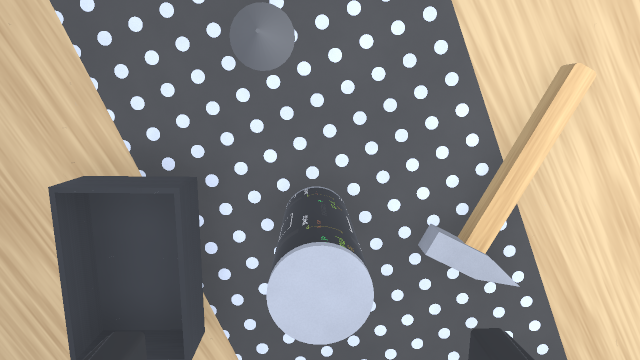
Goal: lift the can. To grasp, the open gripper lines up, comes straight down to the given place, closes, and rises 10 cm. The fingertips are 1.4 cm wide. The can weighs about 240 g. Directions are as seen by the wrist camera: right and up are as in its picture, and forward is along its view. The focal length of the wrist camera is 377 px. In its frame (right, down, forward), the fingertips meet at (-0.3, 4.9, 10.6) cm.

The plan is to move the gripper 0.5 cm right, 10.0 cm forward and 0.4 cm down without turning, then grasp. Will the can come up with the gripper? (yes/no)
yes

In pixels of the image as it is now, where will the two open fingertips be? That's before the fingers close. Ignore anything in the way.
(240, 277) and (405, 276)

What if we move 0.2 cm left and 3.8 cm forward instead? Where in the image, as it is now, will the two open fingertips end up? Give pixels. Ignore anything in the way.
(187, 310) and (423, 308)
